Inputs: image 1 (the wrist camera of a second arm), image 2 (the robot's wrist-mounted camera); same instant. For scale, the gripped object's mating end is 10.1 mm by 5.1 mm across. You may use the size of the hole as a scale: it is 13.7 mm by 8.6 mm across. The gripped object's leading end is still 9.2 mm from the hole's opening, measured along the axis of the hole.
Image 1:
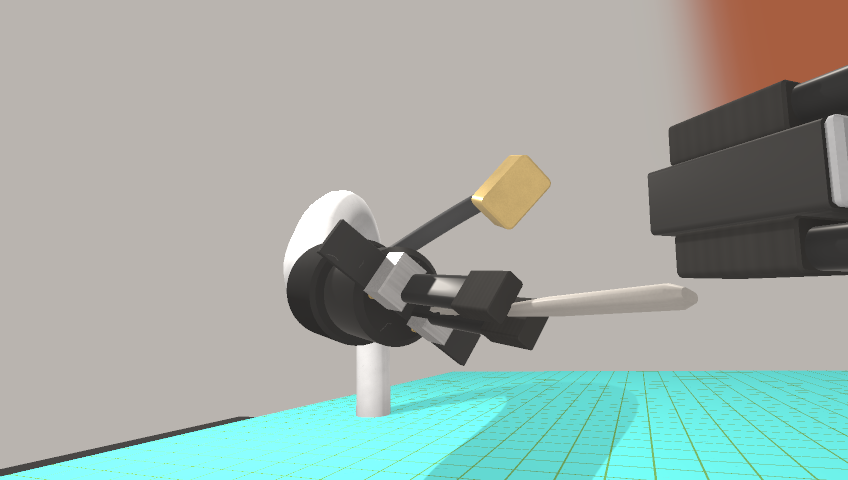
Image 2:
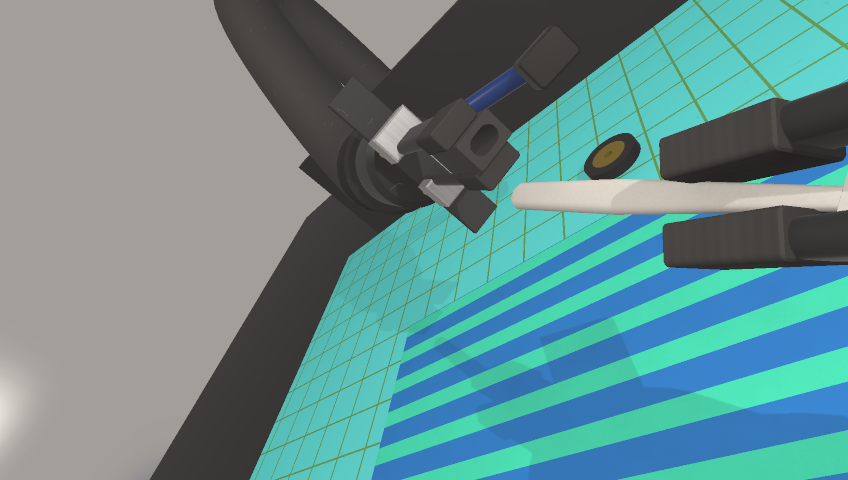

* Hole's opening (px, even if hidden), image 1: (682, 206)
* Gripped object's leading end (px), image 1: (689, 295)
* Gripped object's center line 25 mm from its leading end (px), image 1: (615, 301)
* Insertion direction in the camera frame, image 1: [0.32, -0.11, -0.94]
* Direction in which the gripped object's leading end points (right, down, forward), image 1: [0.39, -0.18, -0.90]
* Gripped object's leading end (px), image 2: (515, 195)
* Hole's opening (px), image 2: (484, 140)
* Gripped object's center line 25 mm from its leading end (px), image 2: (556, 196)
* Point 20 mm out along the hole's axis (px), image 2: (506, 134)
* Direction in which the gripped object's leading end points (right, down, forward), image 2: [-0.36, -0.09, 0.93]
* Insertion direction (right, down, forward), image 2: [-0.26, -0.11, 0.96]
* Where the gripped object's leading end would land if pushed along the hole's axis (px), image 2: (505, 195)
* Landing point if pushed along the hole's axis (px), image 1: (722, 295)

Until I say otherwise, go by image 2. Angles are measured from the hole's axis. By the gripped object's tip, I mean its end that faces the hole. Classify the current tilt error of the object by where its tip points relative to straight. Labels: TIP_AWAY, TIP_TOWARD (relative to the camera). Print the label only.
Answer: TIP_TOWARD

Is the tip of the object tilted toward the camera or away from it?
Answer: toward

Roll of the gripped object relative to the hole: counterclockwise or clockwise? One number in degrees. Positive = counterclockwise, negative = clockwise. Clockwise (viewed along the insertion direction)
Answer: 23

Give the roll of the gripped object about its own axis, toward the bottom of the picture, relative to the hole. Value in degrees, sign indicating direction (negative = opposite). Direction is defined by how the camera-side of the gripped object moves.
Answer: 23

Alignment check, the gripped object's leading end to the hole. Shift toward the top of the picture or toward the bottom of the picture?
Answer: Up

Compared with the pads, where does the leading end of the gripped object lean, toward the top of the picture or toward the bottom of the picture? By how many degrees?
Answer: Up, 11 deg

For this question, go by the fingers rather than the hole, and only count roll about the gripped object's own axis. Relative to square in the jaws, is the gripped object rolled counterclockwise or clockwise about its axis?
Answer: Clockwise

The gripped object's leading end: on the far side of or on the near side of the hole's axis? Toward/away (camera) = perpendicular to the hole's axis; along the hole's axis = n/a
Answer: Far side

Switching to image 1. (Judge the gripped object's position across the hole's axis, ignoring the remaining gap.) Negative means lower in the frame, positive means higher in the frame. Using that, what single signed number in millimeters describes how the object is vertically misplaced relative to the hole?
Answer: -21.9 mm

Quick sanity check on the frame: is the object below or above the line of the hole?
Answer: Below
